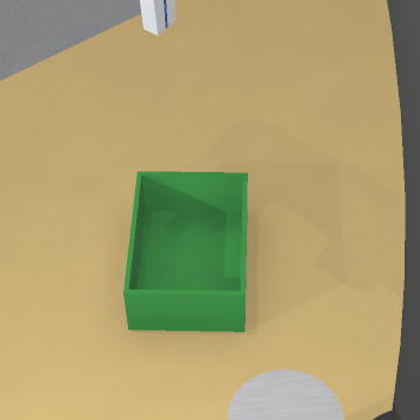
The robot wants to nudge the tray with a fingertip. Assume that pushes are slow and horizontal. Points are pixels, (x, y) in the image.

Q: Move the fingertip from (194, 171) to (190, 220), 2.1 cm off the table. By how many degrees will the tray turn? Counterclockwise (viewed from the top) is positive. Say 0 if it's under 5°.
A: 0
